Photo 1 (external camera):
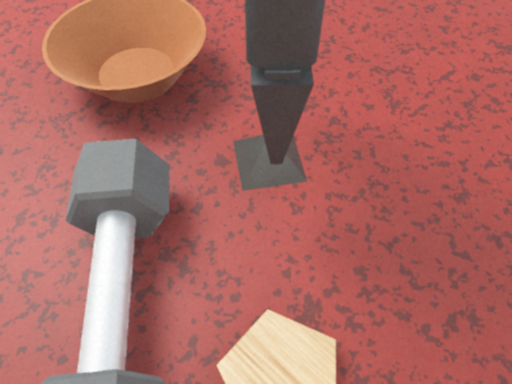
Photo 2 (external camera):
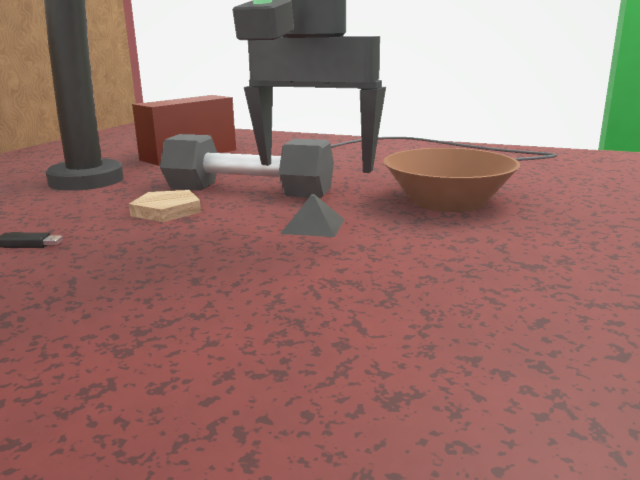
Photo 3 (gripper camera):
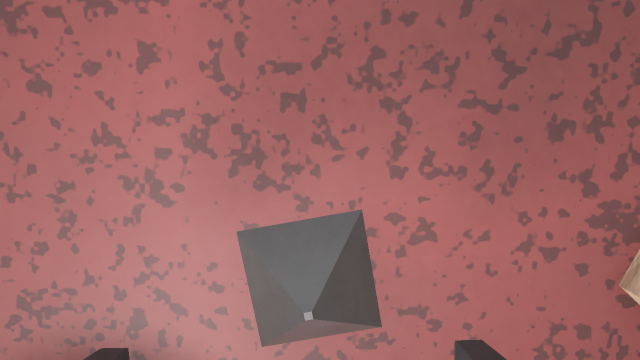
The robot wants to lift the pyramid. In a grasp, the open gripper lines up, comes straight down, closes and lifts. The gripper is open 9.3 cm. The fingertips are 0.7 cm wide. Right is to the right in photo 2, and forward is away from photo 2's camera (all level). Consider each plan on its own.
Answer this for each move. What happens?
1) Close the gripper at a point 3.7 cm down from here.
It slips out of the fingers as they lift.
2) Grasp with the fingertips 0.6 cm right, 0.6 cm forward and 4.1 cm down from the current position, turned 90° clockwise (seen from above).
It slips out of the fingers as they lift.
